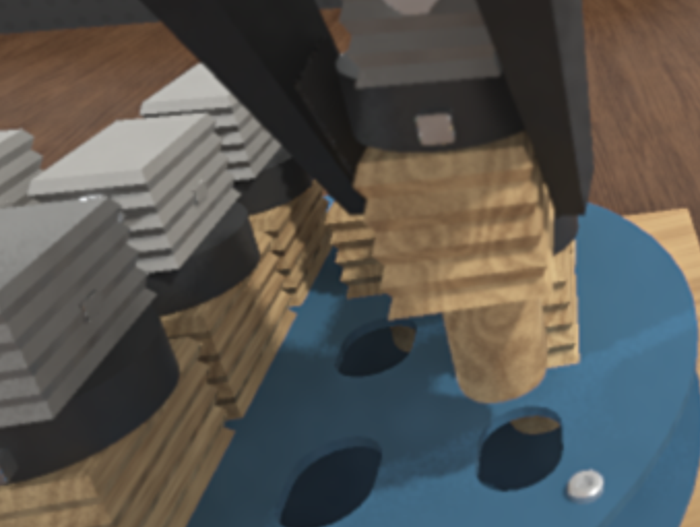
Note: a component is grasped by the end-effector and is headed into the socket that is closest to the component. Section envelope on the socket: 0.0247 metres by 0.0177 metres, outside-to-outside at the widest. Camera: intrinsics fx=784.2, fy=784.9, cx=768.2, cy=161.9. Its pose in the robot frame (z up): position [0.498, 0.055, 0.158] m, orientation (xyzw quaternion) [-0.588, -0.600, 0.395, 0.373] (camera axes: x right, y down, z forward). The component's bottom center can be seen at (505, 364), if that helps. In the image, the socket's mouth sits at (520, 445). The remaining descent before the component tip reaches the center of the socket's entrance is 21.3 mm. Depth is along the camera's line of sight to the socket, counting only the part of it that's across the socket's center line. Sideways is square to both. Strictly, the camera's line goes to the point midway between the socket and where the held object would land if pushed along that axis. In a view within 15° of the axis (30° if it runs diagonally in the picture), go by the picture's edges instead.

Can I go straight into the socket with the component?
Yes. It's lined up and straight, so guide it straight in.
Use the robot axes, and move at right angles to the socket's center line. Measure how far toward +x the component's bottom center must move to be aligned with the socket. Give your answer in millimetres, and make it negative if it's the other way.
0
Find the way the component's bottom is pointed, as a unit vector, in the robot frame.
[0.00, 0.00, -1.00]
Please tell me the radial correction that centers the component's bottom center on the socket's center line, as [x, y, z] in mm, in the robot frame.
[0.2, -0.1, 0.0]
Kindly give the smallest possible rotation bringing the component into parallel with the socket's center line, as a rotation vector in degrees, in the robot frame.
[0, 0, 0]
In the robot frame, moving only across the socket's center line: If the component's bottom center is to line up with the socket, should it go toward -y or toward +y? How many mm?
0 mm
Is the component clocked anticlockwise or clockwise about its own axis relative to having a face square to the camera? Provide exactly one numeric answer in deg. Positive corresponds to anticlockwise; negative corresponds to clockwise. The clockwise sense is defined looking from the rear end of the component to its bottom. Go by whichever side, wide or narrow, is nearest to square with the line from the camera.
-10
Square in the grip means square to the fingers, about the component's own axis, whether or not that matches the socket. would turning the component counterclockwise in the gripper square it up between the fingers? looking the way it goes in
no
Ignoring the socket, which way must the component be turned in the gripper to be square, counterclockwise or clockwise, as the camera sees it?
It must be turned clockwise in the gripper.
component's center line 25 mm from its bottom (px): (484, 257)
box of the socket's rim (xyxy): [475, 406, 563, 491]
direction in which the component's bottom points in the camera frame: [0.02, 0.91, 0.41]
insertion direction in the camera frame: [0.02, 0.91, 0.41]
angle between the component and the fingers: 25°
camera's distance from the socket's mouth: 18.5 cm
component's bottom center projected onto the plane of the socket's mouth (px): (521, 445)
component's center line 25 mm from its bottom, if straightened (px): (484, 257)
